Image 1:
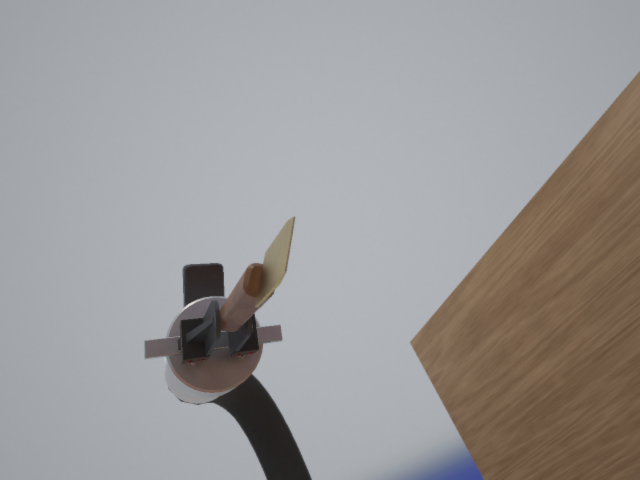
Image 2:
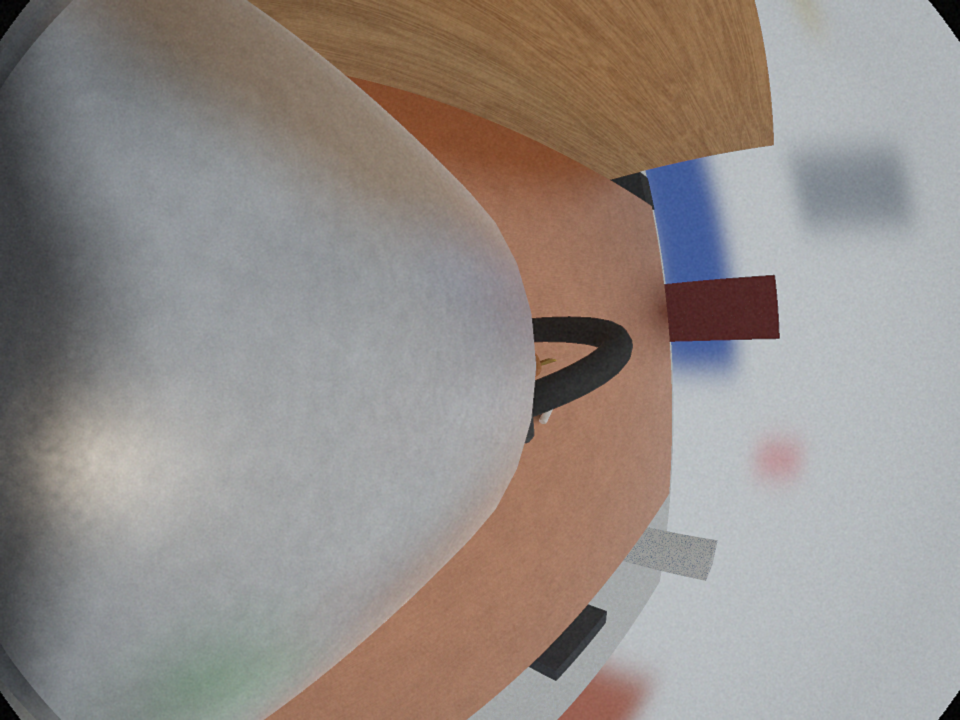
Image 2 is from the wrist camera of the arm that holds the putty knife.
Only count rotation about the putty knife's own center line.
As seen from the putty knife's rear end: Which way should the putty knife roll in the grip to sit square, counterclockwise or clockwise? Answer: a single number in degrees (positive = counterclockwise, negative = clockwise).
-17.2
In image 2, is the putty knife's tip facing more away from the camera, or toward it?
away
